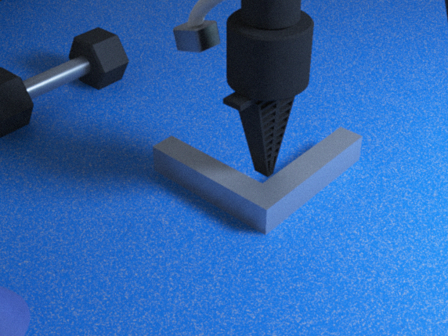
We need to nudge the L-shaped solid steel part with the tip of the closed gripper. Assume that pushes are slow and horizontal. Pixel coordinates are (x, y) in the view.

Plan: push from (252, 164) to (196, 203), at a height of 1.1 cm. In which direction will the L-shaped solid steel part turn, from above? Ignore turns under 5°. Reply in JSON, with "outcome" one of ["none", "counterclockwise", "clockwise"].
{"outcome": "counterclockwise"}
